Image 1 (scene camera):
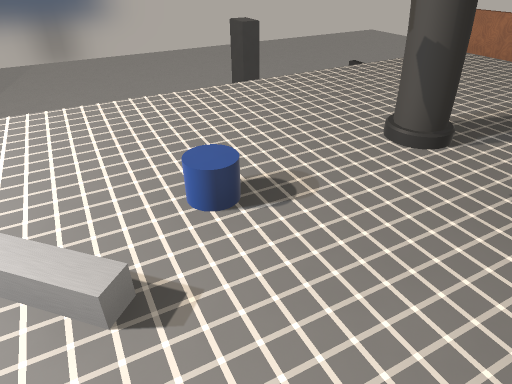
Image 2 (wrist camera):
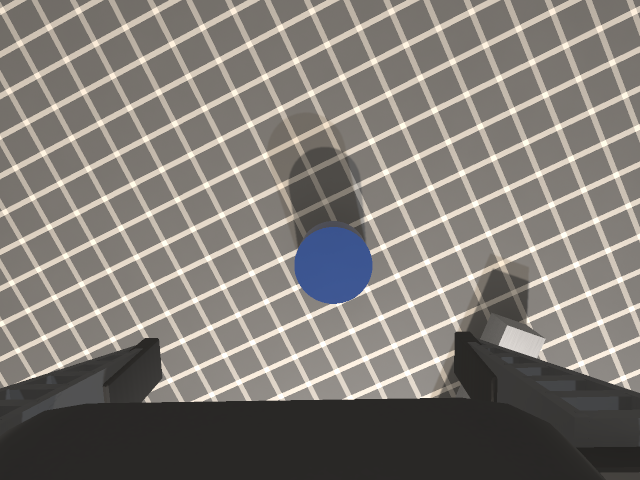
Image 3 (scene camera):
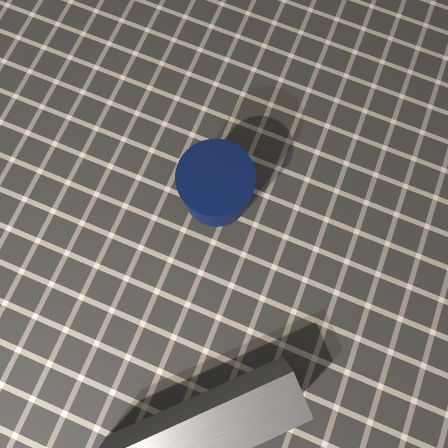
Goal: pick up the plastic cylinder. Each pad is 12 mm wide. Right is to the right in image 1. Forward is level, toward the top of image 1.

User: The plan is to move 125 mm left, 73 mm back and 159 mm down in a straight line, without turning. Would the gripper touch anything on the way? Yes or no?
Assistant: No
